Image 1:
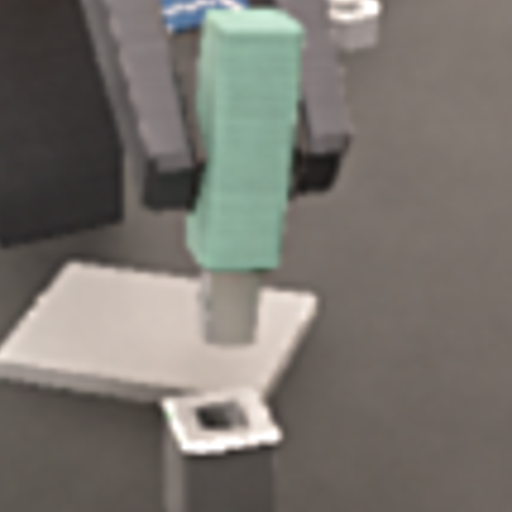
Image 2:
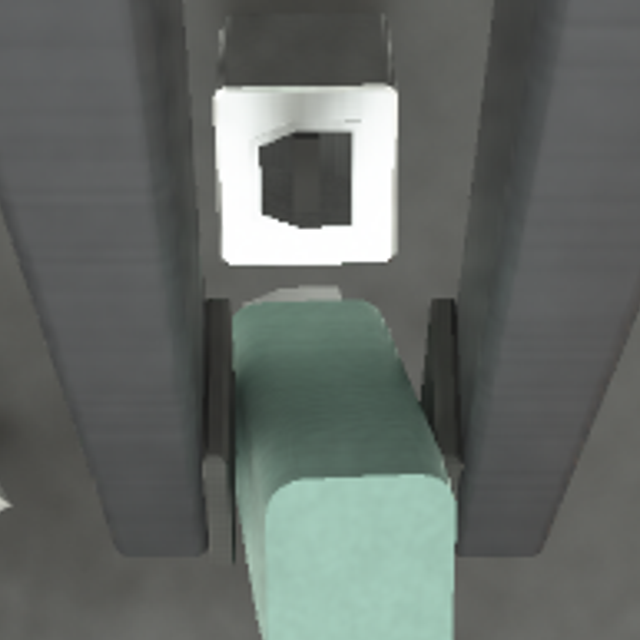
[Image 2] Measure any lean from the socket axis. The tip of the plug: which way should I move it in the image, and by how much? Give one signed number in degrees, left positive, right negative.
-5.6°
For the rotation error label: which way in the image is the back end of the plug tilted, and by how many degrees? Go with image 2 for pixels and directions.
Right, 5.6°
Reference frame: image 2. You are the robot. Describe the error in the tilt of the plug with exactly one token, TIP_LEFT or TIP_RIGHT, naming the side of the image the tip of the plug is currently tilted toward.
TIP_LEFT
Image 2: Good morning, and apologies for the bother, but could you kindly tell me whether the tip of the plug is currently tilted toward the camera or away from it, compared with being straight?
Away
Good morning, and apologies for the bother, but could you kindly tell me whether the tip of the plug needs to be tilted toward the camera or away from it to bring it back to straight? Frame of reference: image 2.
Toward
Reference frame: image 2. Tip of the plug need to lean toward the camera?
Yes
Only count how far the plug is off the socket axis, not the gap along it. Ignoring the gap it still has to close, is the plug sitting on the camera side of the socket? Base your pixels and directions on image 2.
No
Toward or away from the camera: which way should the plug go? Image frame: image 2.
Toward the camera
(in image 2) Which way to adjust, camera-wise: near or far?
Near.
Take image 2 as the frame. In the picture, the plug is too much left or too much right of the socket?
Too much left
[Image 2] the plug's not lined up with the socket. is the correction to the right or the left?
to the right
